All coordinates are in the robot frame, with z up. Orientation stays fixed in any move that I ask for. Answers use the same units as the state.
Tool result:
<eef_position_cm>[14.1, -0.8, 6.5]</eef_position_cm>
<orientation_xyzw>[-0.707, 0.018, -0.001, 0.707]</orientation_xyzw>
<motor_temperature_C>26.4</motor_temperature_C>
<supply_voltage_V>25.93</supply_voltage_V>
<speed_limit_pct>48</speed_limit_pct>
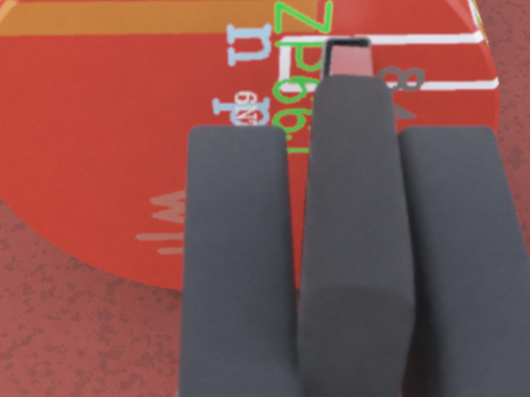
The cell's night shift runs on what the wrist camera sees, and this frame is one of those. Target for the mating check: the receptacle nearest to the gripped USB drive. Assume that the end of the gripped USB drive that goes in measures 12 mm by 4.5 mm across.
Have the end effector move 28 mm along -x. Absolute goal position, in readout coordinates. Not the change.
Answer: [11.3, -0.8, 6.5]
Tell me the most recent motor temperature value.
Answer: 26.4 C
